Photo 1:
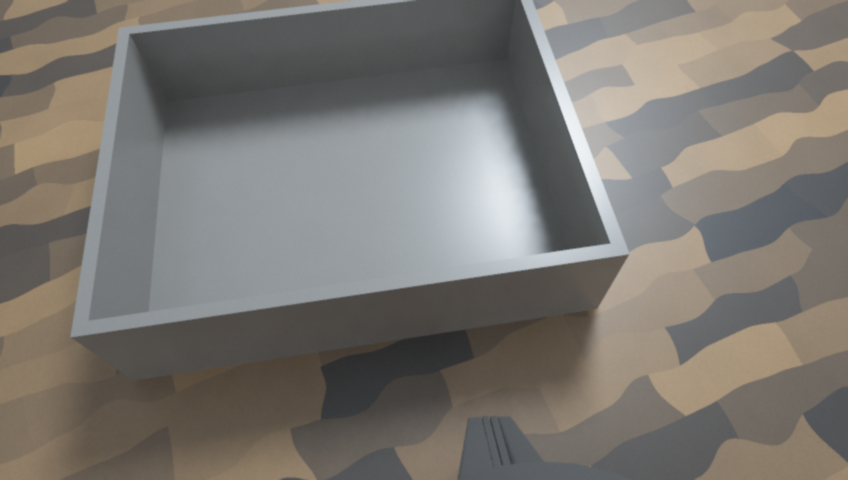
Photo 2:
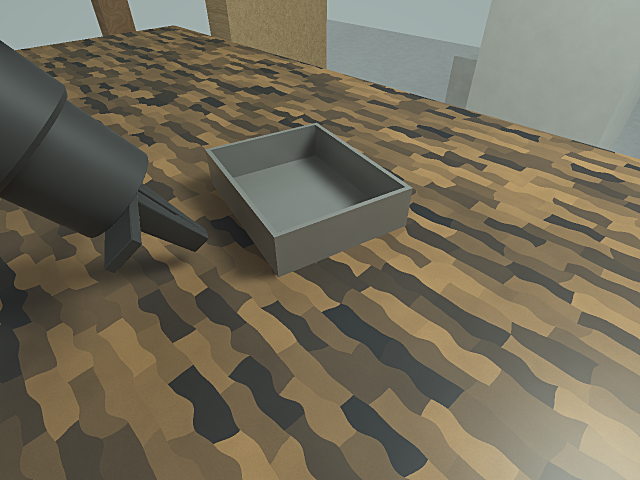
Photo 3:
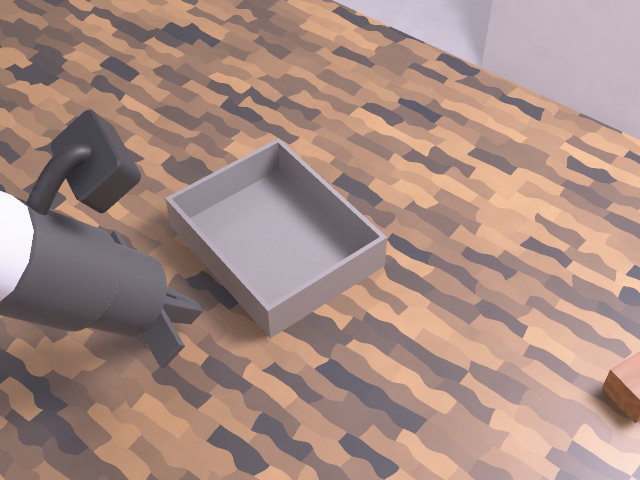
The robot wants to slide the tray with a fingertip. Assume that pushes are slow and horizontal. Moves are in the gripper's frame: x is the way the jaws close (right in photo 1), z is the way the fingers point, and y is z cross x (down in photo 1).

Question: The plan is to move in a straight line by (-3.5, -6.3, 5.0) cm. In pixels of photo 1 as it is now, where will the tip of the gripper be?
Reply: (364, 194)

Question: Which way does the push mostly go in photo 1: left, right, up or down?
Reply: up

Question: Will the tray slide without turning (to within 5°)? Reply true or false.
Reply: true

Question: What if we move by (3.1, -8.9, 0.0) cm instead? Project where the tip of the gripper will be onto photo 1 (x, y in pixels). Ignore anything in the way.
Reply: (610, 94)
